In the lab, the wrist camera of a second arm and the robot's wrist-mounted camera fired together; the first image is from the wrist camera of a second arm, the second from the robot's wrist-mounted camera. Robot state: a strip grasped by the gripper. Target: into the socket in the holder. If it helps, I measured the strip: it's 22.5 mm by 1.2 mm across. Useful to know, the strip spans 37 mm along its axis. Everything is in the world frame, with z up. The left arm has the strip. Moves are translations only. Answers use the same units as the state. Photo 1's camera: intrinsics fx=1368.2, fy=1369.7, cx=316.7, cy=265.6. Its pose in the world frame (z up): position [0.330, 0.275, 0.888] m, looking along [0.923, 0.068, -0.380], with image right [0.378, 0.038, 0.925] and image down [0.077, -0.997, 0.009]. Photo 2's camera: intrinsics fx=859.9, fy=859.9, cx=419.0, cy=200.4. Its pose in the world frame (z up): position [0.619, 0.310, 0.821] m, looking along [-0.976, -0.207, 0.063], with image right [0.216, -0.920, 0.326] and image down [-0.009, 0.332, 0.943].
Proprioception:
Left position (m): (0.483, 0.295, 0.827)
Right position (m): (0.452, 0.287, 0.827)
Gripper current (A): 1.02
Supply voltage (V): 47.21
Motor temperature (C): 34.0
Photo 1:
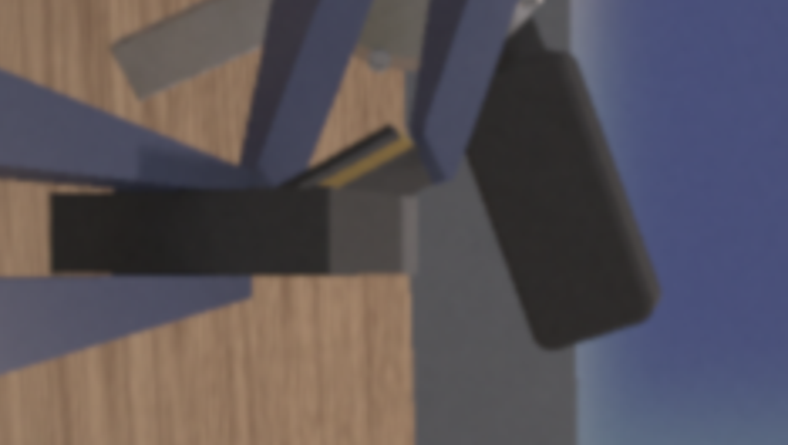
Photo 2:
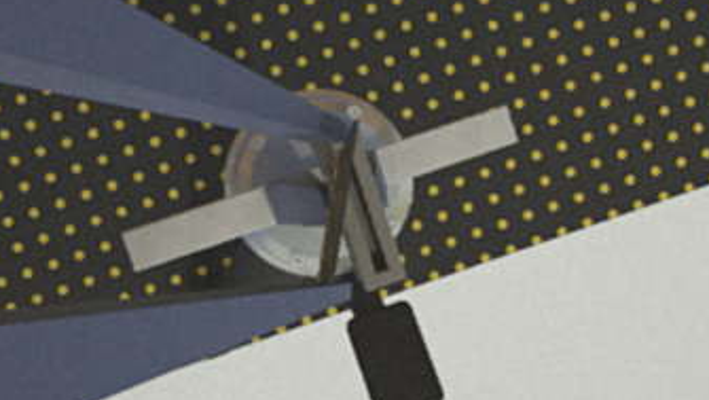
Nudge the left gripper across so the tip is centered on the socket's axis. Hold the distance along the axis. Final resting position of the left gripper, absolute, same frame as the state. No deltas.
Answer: (0.484, 0.289, 0.827)
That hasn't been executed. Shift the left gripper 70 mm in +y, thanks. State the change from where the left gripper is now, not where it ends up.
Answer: (0.000, 0.070, 0.000)
